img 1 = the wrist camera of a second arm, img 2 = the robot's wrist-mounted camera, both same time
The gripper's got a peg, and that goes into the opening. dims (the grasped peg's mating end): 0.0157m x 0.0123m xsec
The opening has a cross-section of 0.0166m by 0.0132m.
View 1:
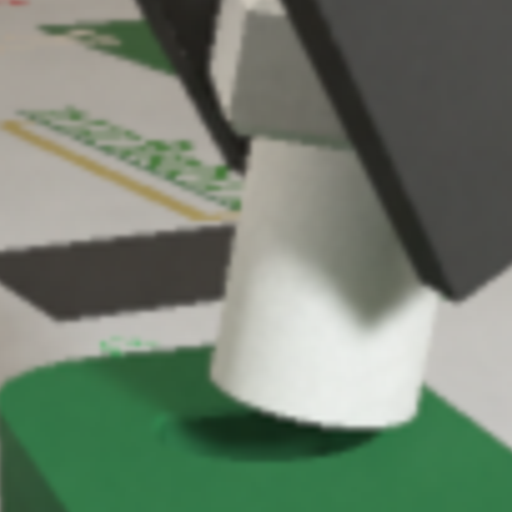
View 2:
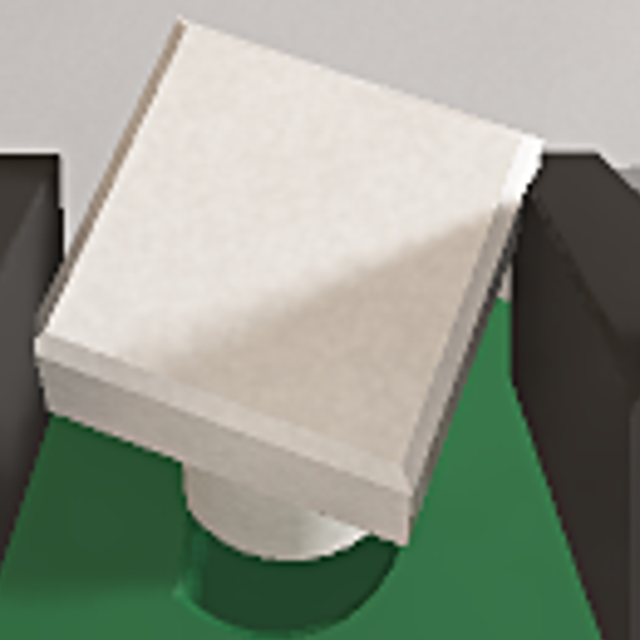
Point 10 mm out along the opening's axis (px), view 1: [265, 296]
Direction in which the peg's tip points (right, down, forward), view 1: [-0.17, 0.96, 0.22]
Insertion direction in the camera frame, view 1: [0.02, 0.97, 0.23]

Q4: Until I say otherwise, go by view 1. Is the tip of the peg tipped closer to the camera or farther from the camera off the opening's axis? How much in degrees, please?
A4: 0.3° closer
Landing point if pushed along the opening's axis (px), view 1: [313, 422]

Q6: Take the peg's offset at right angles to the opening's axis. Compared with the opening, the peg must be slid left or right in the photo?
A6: Left

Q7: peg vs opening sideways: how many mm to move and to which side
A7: 3 mm, left
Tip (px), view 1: [313, 390]
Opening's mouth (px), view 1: [267, 424]
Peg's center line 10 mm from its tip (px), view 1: [337, 263]
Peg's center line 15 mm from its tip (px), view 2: [288, 346]

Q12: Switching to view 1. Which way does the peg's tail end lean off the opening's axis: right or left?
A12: Right

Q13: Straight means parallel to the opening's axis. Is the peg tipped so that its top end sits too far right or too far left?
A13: right
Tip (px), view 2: [288, 441]

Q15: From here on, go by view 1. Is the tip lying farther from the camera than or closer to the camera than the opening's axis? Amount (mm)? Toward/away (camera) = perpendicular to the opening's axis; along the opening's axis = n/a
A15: 0 mm
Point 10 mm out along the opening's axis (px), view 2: [258, 470]
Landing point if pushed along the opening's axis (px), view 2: [291, 449]

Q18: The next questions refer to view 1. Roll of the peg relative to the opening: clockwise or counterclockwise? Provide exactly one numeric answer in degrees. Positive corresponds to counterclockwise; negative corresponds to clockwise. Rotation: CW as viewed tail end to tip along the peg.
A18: -13.0
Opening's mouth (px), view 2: [272, 499]
